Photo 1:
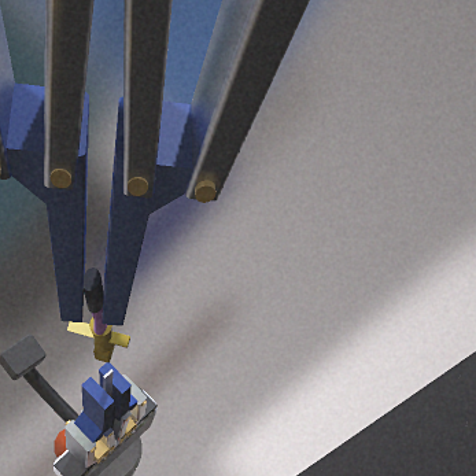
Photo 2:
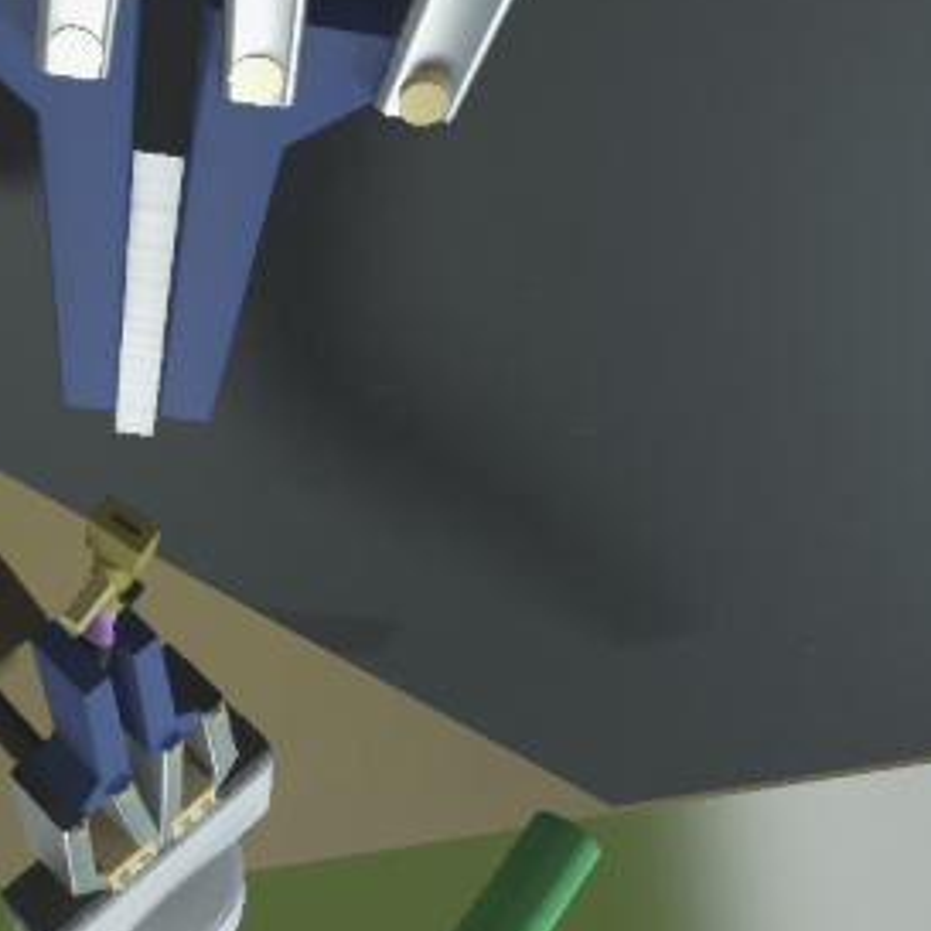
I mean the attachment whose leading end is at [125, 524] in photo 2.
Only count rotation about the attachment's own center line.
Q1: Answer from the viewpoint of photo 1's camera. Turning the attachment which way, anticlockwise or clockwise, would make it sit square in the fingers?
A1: anticlockwise
